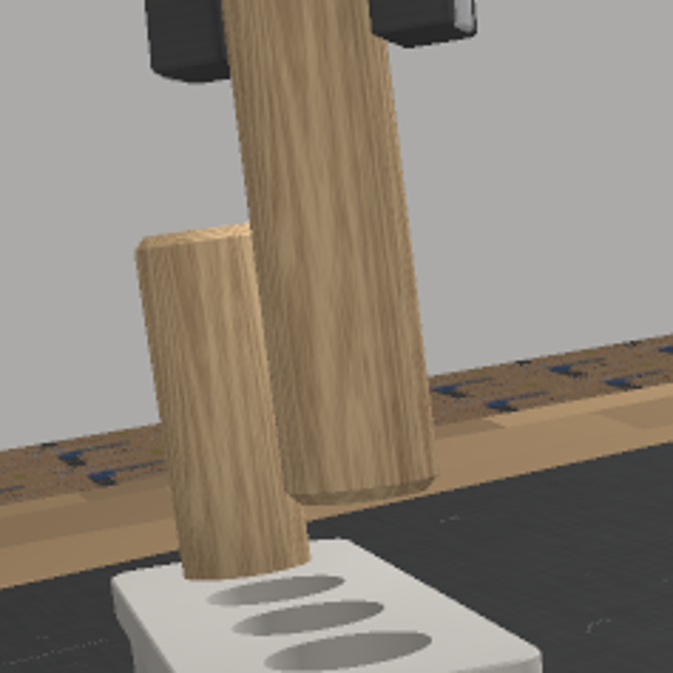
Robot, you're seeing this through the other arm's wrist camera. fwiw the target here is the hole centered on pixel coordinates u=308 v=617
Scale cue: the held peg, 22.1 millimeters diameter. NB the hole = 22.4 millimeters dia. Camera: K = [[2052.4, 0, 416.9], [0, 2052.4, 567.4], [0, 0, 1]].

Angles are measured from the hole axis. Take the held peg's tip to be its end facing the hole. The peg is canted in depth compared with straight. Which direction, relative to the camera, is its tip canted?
Toward the camera

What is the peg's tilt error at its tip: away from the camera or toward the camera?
The tip is off by 2° toward the camera.

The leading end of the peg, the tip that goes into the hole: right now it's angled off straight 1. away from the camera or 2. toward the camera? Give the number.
2

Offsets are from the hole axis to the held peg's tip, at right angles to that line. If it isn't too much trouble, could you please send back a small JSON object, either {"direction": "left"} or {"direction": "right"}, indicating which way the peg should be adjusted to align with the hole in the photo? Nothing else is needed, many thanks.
{"direction": "left"}

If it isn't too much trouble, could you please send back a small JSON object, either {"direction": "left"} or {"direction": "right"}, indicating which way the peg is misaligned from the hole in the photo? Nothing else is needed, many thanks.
{"direction": "right"}
